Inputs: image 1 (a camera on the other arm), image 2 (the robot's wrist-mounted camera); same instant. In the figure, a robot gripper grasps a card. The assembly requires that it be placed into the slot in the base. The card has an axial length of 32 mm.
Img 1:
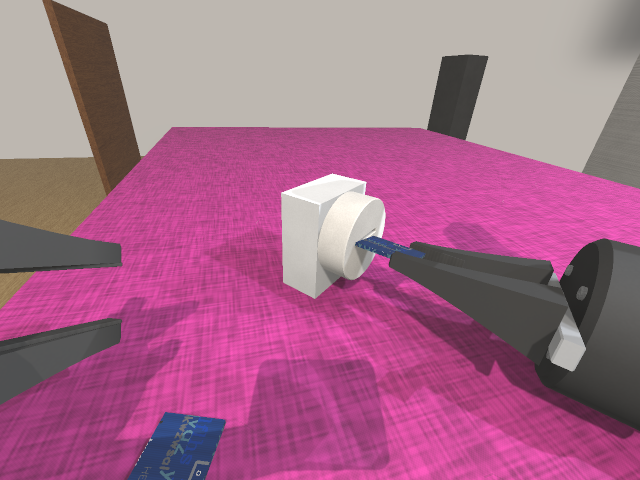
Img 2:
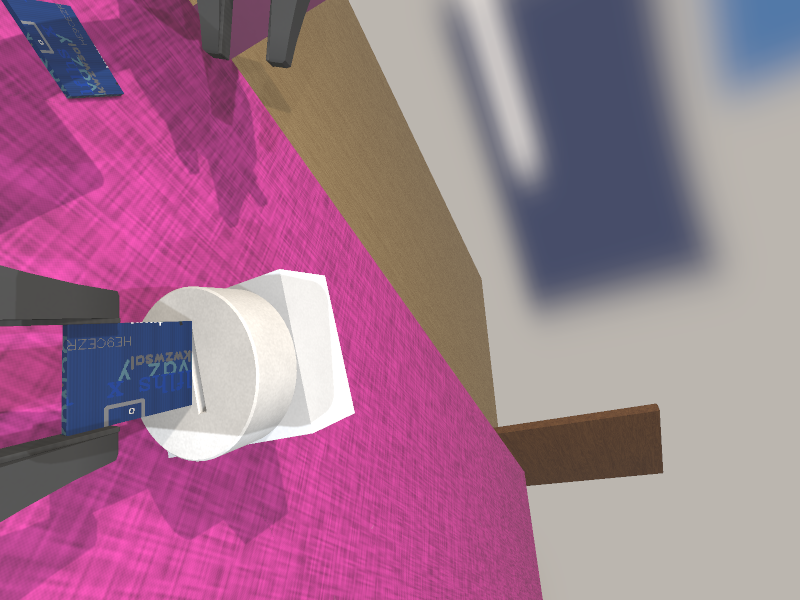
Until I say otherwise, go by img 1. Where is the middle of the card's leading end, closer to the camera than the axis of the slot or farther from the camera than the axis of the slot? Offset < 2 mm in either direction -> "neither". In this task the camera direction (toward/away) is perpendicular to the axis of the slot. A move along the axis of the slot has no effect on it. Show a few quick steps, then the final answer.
Img 1: leading end at x=364, y=240, slot at x=366, y=236
Img 2: leading end at x=189, y=362, slot at x=195, y=369
Let g be the gap along the axis, d the offset away from img 1's camera, and s the offset downward in img 1
s ≈ 2.4 mm
In img 1 it looks -0.4 mm out along the axis: 0.93 g + 0.36 d = -0.4
In img 2 it looks -2.3 mm across the axis (down is positive): 0.9 d - 0.43 s = -2.3
Solving: g = 0.1 mm, d = -1.4 mm
Answer: neither
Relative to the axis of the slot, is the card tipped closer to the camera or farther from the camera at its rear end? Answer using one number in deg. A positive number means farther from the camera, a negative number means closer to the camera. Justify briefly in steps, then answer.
If it were straight, the card would be seen about 69° from end-on
It's seen about 69° from end-on
Its rear end leans 69 - 69 = 0°
Answer: 0
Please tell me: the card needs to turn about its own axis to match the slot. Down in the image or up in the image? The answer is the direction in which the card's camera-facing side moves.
down
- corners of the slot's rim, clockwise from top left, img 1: x=356, y=242, x=376, y=227, x=375, y=231, x=356, y=246
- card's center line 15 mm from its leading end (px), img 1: x=388, y=248
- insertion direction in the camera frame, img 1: [-0.81, -0.32, 0.49]
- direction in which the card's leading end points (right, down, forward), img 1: [-0.81, -0.32, 0.49]
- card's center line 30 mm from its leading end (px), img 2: x=74, y=378
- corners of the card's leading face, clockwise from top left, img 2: x=187, y=321, x=192, y=320, x=192, y=404, x=187, y=404
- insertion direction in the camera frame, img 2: [0.38, 0.02, 0.93]
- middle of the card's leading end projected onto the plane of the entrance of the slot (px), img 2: x=190, y=362
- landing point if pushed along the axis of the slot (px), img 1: x=364, y=240
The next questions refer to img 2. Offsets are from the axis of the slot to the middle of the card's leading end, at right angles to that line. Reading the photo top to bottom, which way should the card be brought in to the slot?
Toward the bottom
